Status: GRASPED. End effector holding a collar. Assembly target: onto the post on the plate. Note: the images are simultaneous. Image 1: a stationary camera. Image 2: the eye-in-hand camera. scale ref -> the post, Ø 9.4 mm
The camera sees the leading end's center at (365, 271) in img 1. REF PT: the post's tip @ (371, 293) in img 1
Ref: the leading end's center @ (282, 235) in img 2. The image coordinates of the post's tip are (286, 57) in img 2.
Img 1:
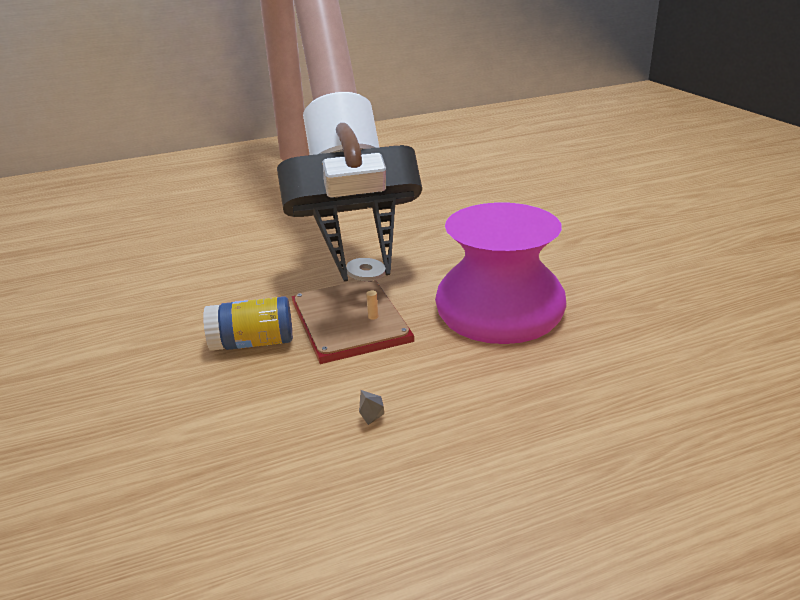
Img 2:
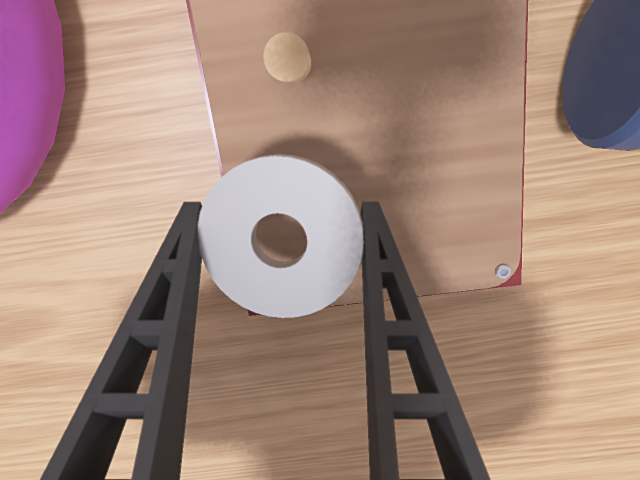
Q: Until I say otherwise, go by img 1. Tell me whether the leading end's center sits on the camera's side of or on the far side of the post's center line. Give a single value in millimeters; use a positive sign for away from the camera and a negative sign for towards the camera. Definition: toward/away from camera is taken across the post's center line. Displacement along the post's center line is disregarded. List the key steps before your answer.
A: Leading end at (365, 271), post at (371, 293)
Gap along the axis ≈ 2.3 mm
Pushed straight on, it lands at (365, 273)
Its miss has a component of 19.8 px away from the camera
Scale that way ≈ 0.53 px/mm
Offset = 19.8 / 0.53 = 37.4 mm
Final answer: 37.4
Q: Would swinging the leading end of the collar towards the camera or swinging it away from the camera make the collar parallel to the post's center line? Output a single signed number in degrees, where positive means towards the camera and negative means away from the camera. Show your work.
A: Leading end at (365, 271)
10 mm back along its center line: (366, 262)
If it were straight, that would be at (364, 262)
The difference has a component of 0.2 px towards the camera
At about 0.49 px/mm, that's 0.2 / 0.49 = 0.4 mm
Its tail end leans asin(0.4 / 10) = 2° that way, so its leading end points away from the camera
Final answer: 2
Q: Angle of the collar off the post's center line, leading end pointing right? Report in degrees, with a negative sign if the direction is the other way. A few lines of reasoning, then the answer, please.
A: Leading end at (365, 271)
10 mm back along its center line: (366, 262)
If it were straight, that would be at (364, 262)
The difference has a component of 1.2 px right
At about 1.08 px/mm, that's 1.2 / 1.08 = 1.1 mm
Its tail end leans asin(1.1 / 10) = 6° that way, so its leading end points left
Final answer: -6
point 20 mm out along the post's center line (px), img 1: (370, 273)
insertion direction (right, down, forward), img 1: [0.04, 0.86, 0.51]
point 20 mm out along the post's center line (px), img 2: (278, 49)
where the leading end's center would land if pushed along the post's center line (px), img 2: (283, 232)
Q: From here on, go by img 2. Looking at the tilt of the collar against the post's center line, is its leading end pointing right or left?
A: right
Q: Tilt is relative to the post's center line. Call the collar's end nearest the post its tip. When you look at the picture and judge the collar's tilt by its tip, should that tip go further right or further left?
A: The tip should go further left.
